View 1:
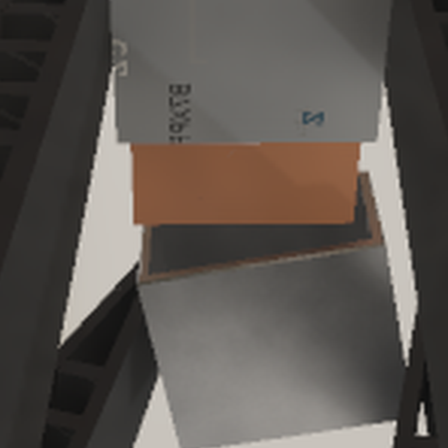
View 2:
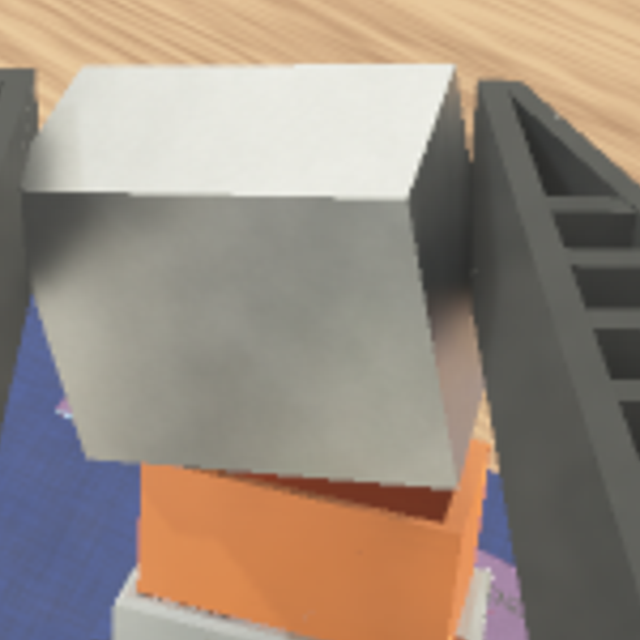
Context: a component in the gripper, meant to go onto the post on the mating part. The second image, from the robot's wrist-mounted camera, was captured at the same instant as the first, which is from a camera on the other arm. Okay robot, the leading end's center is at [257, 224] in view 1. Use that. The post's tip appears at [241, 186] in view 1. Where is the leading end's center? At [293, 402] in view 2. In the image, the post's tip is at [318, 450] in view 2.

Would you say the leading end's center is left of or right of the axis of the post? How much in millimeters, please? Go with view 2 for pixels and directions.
Left, 2.2 mm
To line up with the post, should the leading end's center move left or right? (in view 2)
Right
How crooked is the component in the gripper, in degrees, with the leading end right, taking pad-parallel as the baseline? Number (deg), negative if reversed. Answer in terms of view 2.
12
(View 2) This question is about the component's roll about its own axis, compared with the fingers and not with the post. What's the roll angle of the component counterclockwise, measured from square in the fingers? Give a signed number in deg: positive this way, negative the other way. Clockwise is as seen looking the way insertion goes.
-16
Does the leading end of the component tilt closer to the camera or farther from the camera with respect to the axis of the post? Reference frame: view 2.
Farther
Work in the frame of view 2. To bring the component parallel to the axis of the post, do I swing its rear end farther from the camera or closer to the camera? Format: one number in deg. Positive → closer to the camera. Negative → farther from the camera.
-9
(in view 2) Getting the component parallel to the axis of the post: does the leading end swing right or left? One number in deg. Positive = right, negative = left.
-13
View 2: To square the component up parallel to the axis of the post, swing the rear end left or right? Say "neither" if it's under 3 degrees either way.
Right
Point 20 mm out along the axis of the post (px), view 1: [237, 301]
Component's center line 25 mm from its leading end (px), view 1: [291, 386]
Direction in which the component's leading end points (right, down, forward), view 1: [-0.19, -0.90, -0.38]
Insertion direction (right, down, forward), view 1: [0.00, -0.83, -0.56]
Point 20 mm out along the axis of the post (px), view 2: [337, 226]
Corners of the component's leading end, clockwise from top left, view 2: [155, 326], [497, 343], [458, 492], [87, 461]
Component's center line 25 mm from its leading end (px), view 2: [231, 134]
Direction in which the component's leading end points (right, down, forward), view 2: [0.20, 0.83, 0.51]
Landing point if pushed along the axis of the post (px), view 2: [289, 454]
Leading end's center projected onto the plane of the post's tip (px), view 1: [258, 194]
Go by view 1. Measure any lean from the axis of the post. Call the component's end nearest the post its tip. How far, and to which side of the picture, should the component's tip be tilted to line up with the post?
12° to the right
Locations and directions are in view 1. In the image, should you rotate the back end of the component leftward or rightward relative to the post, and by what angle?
Leftward, 12°
